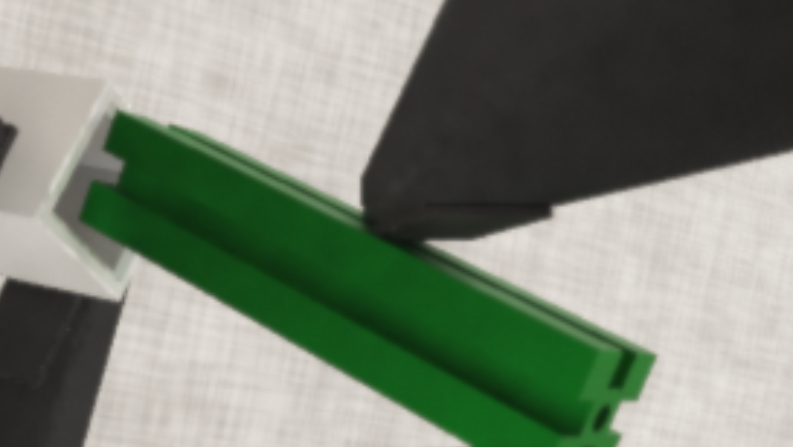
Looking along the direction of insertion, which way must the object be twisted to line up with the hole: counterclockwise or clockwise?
clockwise

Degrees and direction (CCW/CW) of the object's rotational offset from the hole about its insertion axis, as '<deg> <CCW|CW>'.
27.2 CCW

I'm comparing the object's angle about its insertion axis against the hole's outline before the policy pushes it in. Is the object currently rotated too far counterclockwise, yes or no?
Yes.

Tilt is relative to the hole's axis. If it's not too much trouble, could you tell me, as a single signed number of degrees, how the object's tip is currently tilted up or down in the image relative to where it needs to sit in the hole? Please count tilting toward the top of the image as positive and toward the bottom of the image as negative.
+13.6°

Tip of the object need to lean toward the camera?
Yes

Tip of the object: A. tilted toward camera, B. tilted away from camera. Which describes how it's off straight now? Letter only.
B

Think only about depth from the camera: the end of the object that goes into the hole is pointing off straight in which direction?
Away from the camera

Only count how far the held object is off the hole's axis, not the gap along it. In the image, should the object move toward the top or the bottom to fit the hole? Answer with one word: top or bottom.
bottom

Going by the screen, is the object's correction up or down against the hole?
The correction is down on the screen.

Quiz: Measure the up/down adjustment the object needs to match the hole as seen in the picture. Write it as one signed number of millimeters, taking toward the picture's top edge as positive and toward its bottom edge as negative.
-3.2 mm
